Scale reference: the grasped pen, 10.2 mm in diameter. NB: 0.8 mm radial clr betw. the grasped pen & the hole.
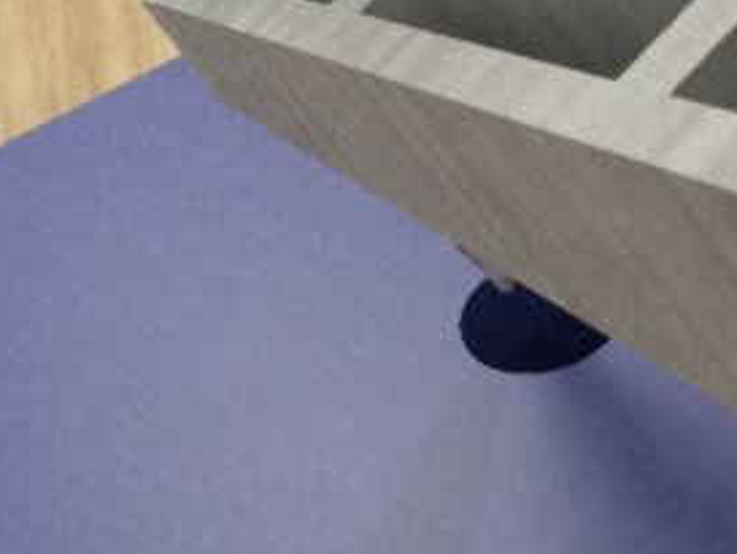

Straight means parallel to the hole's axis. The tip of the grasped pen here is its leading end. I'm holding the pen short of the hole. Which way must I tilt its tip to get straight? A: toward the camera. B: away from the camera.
A
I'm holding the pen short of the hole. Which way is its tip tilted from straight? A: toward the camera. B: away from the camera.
B
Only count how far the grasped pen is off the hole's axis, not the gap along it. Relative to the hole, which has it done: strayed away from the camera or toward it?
away
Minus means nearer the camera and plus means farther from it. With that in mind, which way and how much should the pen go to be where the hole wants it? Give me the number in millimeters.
-2 mm
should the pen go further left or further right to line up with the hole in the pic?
further right
